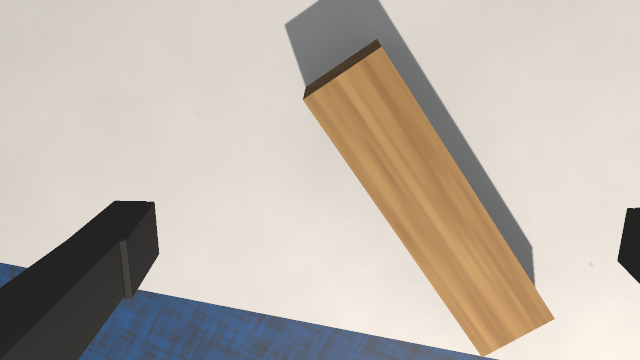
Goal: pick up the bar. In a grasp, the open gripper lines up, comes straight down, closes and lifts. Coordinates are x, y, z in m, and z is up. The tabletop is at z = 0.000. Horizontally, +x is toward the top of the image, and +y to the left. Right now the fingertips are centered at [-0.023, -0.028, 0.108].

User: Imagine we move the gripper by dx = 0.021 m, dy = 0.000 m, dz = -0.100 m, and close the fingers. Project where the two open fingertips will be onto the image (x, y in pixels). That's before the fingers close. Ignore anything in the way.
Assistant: [226, 67] and [506, 69]

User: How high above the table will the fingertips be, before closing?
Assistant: 0.008 m

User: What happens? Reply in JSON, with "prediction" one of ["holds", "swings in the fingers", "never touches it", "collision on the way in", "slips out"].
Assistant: {"prediction": "slips out"}

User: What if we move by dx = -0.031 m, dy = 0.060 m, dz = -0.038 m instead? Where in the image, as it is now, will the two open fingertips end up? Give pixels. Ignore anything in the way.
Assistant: [3, 269] and [344, 274]

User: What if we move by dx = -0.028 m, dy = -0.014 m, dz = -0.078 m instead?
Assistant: [262, 211] and [549, 215]

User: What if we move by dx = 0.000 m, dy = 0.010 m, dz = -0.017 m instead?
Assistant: [134, 200] and [548, 206]

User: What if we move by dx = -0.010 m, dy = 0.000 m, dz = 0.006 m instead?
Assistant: [154, 279] and [626, 287]

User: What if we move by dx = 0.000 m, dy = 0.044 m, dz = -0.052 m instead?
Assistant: [62, 158] and [398, 162]
